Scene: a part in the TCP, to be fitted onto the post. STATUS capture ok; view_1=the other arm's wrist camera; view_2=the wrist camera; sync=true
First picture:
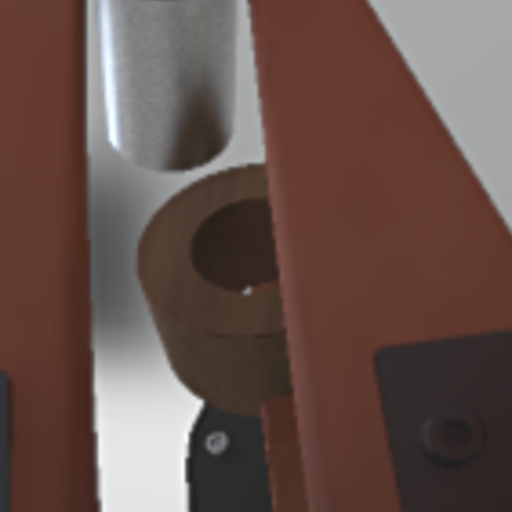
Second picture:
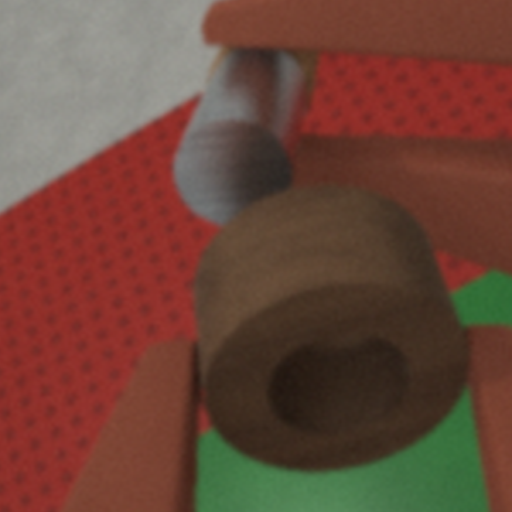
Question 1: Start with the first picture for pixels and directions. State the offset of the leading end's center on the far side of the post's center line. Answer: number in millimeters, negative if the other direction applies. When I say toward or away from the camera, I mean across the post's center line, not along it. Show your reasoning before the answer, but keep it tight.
The first picture: leading end at (253, 242), post at (171, 121)
The second picture: leading end at (315, 283), post at (232, 174)
Let g be the gap along the axis, d the offset away from the first picture's camera, and s the offset to the right in the first picture
s ≈ 11.0 mm
In the first picture it looks 17.2 mm out along the axis: 0.62 g - 0.78 d + 0.05 s = 17.2
In the second picture it looks 10.8 mm out along the axis: 0.45 g + 0.35 d + 0.82 s = 10.8
Solving: g = 12.7 mm, d = -11.2 mm
So: -11.2
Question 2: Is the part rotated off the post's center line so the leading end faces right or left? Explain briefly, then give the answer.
Leading end at (253, 242)
10 mm back along its center line: (265, 288)
If it were straight, that would be at (252, 278)
The difference has a component of 12.5 px right
At about 7.08 px/mm, that's 12.5 / 7.08 = 1.8 mm
Its tail end leans asin(1.8 / 10) = 10° that way, so its leading end points left
So: Left
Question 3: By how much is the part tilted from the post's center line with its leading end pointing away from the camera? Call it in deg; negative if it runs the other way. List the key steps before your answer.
Leading end at (253, 242)
10 mm back along its center line: (265, 288)
If it were straight, that would be at (252, 278)
The difference has a component of 11.3 px closer to the camera
At about 5.96 px/mm, that's 11.3 / 5.96 = 1.9 mm
Its tail end leans asin(1.9 / 10) = 11° that way, so its leading end points farther from the camera
So: 11
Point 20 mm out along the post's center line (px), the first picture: (175, 204)
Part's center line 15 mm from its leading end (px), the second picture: (334, 363)
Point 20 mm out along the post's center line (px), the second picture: (211, 245)
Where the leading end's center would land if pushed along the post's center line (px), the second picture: (320, 237)
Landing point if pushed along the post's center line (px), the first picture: (256, 191)
